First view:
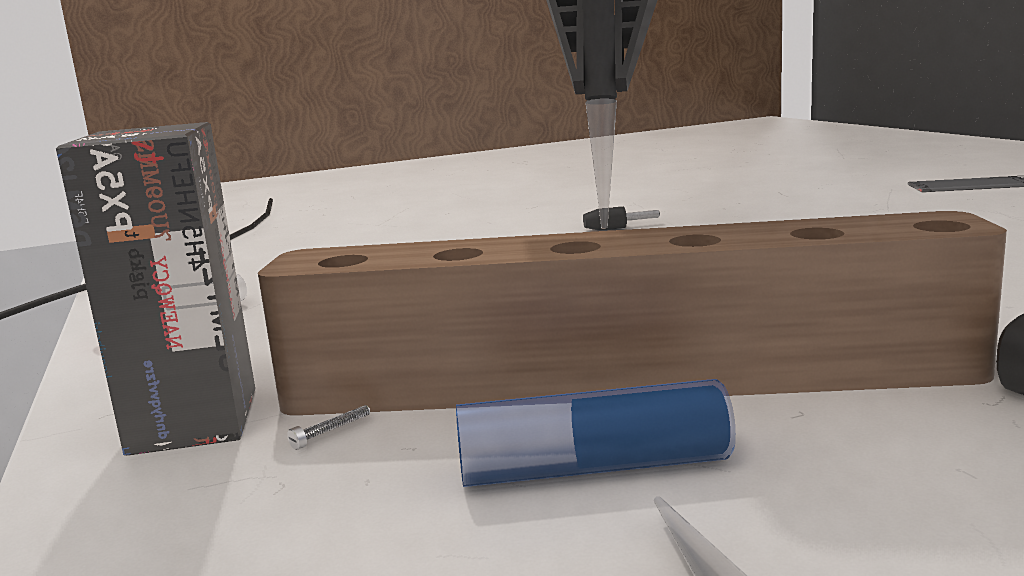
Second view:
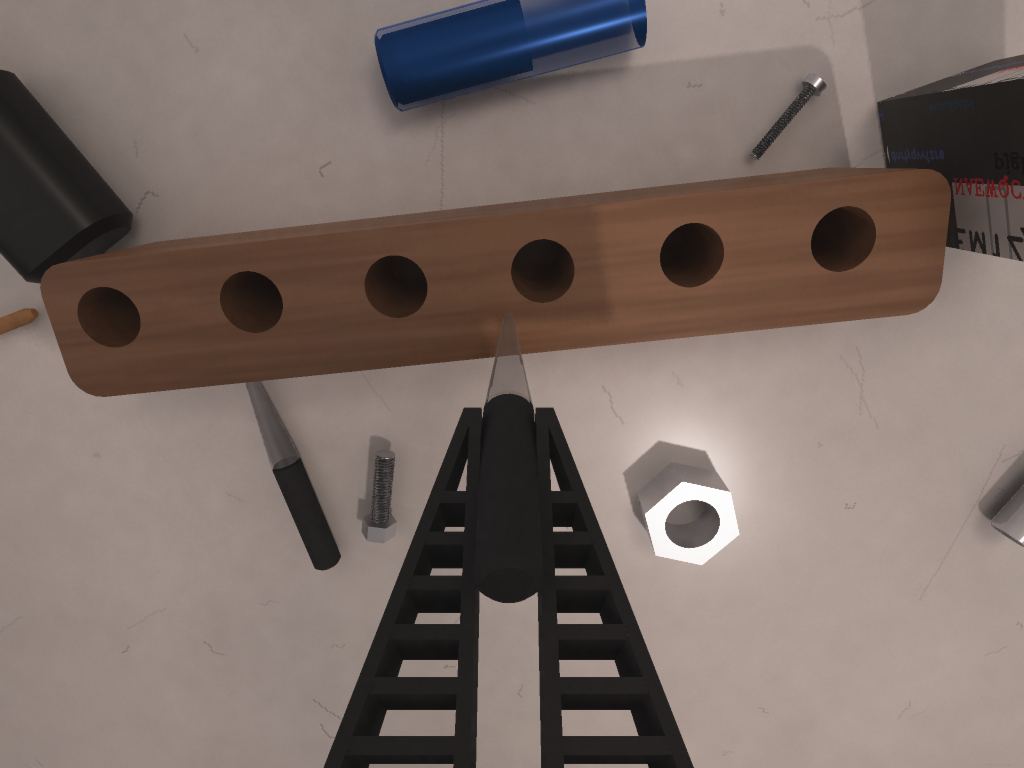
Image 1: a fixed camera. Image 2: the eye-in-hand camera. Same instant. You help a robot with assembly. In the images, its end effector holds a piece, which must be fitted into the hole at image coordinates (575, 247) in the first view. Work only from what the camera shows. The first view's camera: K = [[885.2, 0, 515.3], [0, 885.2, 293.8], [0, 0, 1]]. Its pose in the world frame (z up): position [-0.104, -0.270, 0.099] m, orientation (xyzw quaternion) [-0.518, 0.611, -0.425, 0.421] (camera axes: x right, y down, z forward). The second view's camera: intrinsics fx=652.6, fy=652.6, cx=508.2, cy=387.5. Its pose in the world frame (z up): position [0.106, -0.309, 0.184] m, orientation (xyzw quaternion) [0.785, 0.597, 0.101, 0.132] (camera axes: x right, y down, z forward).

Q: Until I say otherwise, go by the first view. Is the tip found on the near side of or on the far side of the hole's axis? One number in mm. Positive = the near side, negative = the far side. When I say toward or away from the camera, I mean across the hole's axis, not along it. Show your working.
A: Tip at [604, 228], hole at [575, 247]
Gap along the axis ≈ 3.1 mm
Pushed straight in, it lands at [604, 238]
Its miss has a component of 7.0 px to the far side
Scale that way ≈ 0.84 px/mm
Offset = 7.0 / 0.84 = 8.3 mm
Answer: -8.3

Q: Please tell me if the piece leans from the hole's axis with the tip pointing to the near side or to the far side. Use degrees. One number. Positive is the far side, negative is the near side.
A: -15

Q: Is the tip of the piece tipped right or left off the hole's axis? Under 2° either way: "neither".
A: neither

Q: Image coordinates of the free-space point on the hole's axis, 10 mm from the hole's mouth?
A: [573, 211]

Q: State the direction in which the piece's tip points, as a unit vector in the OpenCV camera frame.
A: [0.03, 1.00, 0.03]

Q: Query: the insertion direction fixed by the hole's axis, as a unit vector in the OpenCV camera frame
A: [0.07, 0.96, 0.28]

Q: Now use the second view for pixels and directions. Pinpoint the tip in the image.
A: [508, 315]

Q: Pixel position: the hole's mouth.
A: [542, 271]

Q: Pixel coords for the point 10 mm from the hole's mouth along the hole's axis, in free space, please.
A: [545, 279]

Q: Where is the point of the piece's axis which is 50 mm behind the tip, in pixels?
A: [508, 466]

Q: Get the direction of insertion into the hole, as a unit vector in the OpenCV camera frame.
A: [0.00, -0.33, 0.95]

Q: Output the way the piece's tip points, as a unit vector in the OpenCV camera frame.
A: [0.00, -0.56, 0.83]

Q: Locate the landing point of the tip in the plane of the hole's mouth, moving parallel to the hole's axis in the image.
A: [508, 312]

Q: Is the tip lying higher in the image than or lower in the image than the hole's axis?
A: Lower

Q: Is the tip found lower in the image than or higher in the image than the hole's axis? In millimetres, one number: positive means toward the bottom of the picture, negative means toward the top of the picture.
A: 9.1
